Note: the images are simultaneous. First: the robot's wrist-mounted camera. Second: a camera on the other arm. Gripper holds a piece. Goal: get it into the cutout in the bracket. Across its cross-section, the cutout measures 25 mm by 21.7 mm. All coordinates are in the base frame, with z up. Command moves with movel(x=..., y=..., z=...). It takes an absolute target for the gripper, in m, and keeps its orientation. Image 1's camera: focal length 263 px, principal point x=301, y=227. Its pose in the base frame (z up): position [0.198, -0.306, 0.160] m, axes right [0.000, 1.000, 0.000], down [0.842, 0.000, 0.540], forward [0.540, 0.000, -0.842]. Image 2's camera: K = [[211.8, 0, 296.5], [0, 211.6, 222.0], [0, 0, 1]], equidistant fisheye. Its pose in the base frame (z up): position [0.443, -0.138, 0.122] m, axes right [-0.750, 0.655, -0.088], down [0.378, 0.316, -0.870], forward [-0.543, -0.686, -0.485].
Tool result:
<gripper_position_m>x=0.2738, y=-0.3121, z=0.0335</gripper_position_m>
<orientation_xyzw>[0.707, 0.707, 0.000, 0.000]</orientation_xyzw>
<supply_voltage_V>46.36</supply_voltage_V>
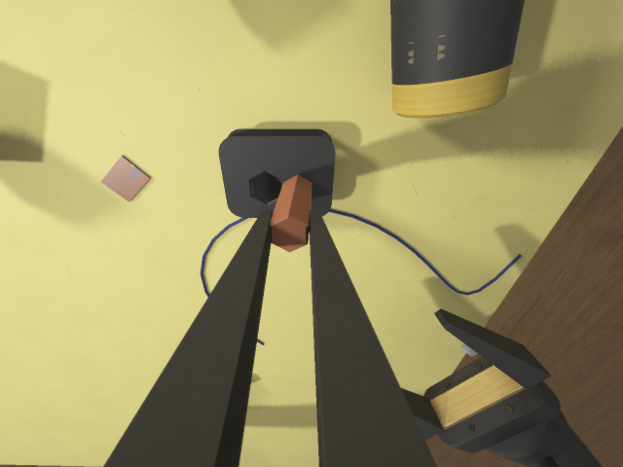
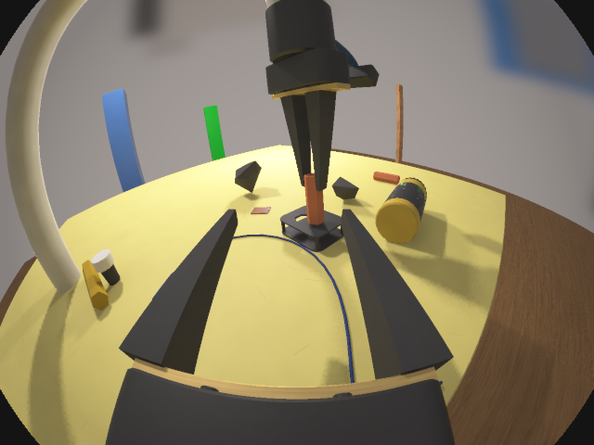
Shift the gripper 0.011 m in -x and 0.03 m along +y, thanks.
movel(x=0.2628, y=-0.2821, z=0.0335)

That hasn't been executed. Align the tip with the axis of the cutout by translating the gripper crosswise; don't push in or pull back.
movel(x=0.2742, y=-0.3349, z=0.0335)
